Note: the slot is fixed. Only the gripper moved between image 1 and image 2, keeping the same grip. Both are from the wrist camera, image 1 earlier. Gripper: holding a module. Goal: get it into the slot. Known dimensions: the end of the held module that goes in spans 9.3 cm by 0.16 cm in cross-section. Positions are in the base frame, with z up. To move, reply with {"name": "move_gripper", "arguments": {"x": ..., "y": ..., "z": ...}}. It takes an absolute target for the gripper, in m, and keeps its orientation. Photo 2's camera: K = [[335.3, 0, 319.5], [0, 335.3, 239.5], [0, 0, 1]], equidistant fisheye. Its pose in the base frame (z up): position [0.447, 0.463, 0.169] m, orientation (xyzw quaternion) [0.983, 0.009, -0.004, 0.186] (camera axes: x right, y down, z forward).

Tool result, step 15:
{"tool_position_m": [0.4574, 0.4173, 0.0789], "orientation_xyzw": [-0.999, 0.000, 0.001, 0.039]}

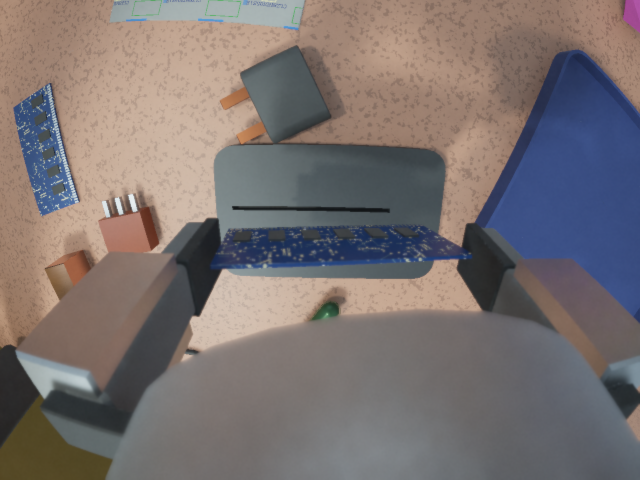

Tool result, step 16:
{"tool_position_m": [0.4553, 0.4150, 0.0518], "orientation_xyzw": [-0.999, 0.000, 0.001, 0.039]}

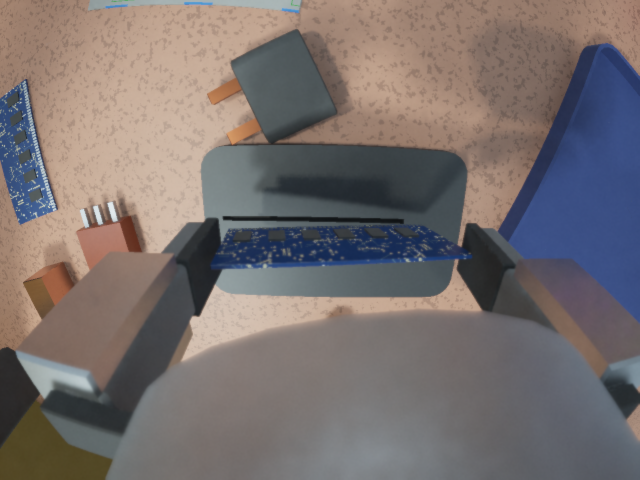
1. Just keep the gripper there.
{"name": "move_gripper", "arguments": {"x": 0.4553, "y": 0.4150, "z": 0.0518}}

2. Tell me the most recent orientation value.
[-0.999, 0.000, 0.001, 0.039]

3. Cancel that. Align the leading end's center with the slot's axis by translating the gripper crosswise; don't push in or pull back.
{"name": "move_gripper", "arguments": {"x": 0.4473, "y": 0.4144, "z": 0.0518}}
